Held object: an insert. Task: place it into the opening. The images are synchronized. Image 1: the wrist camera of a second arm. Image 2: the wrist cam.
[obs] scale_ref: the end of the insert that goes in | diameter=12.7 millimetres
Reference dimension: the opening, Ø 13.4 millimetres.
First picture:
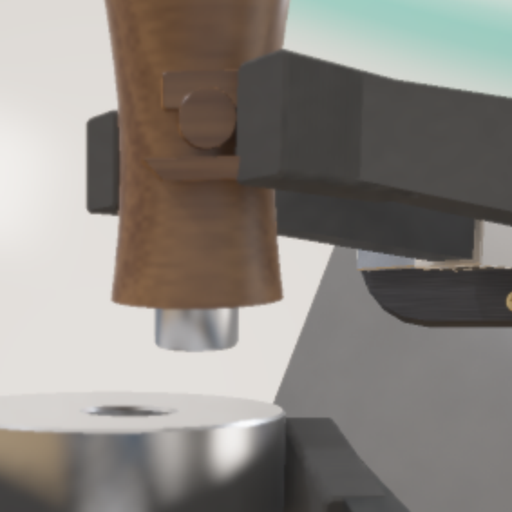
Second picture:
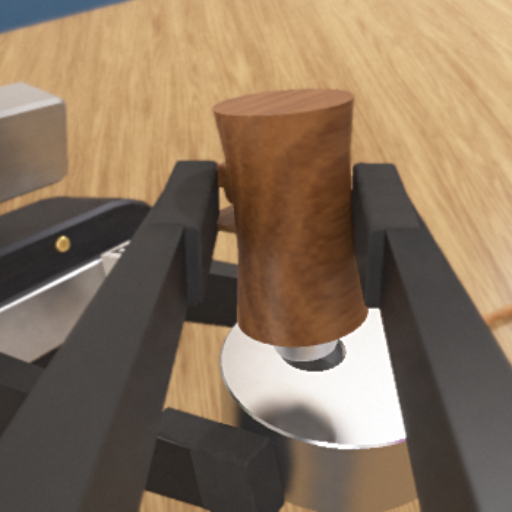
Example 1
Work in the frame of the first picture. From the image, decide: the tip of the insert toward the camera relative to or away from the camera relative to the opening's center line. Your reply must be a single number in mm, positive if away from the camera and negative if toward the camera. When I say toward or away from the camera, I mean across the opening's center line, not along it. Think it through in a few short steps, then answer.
The first picture: tip at [196, 344], opening at [128, 410]
The second picture: tip at [305, 344], opening at [312, 349]
Let g be the gap along the axis, d the offset away from the first picture's camera, and s the offset to the right in the first picture
s ≈ 9.9 mm
In the first picture it looks 10.0 mm out along the axis: 0.99 g + 0.11 d = 10.0
In the second picture it looks -1.4 mm across the axis (right is positive): 0.81 d - 0.58 s = -1.4
Solving: g = 9.5 mm, d = 5.4 mm
Answer: 5.4

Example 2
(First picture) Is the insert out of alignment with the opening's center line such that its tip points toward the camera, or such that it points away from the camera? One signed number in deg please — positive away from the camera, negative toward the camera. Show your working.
If it were straight, the insert would be seen about 88° from end-on
It's seen about 80° from end-on
Its rear end leans 88 - 80 = 8° toward the camera, so its tip points away from the camera
Answer: 8
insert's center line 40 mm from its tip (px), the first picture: [196, 60]
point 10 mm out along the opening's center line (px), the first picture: [129, 342]
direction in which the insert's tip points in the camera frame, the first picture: [0.02, 0.97, 0.25]
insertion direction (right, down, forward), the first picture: [0.00, 0.99, 0.10]
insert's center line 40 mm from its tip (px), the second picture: [287, 147]
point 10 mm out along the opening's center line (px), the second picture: [314, 310]
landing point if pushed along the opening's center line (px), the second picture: [304, 384]
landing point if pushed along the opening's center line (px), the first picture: [195, 407]

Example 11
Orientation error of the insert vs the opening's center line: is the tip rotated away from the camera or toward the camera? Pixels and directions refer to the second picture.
toward

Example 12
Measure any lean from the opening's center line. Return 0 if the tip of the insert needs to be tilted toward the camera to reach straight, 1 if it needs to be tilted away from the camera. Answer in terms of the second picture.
1
